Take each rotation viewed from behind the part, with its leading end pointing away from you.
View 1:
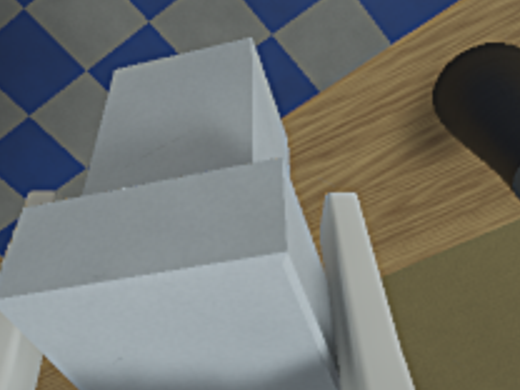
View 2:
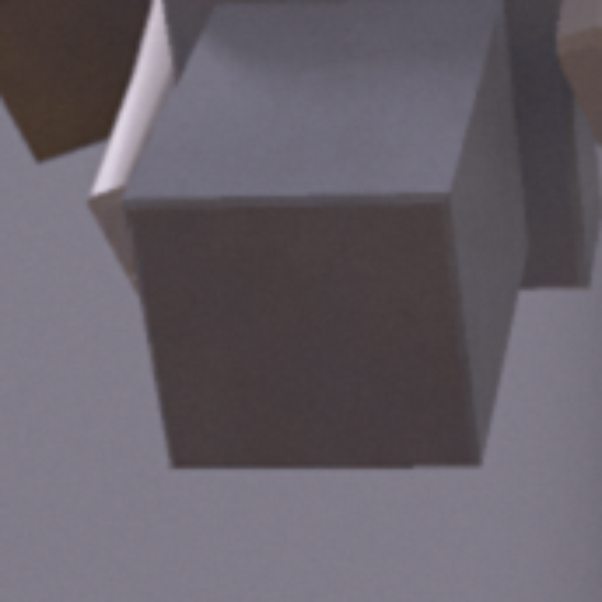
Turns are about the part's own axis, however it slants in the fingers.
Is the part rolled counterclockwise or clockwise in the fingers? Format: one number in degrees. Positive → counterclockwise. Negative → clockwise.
18
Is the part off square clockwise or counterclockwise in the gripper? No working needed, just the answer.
counterclockwise
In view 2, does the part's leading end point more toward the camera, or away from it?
toward
